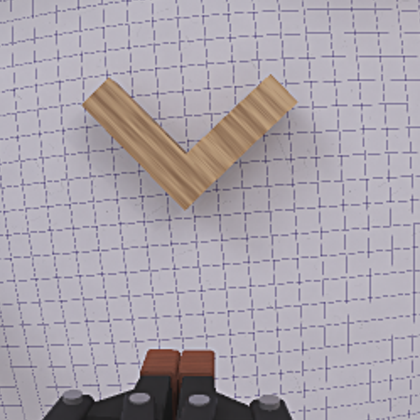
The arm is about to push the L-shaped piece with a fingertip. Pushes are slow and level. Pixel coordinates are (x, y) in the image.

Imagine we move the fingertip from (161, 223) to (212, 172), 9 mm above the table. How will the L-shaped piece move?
It slides, and turns counterclockwise by about 30° (seen from above).
